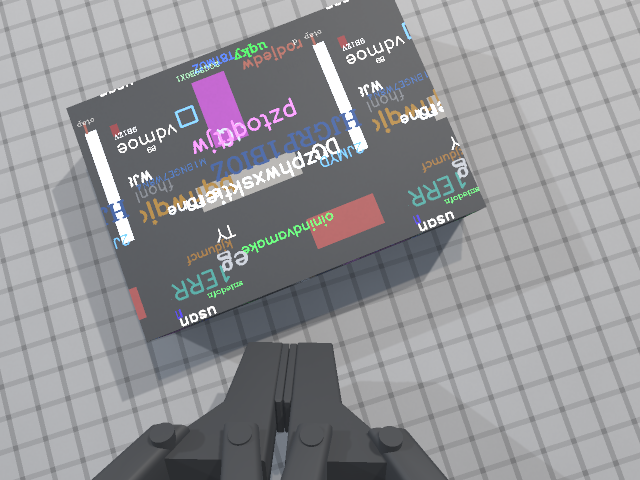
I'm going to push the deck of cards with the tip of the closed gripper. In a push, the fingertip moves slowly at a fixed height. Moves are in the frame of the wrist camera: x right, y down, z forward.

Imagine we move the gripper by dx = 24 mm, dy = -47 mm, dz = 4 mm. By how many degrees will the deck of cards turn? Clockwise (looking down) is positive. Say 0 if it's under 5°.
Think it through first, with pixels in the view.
The push goes from (290, 358) to (381, 180).
In the view, it goes mostly up.
The center of mass is at (276, 166). Projected to the push's height, it's at (274, 162).
The push's line passes right of the center of mass.
Pushing up, right of the center of mass, turns it counterclockwise.
Answer: -24

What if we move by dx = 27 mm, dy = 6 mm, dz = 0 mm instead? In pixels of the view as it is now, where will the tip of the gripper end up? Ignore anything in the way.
(392, 381)

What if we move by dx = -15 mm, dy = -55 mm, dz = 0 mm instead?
(231, 149)

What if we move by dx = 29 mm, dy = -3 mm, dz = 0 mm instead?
(399, 346)
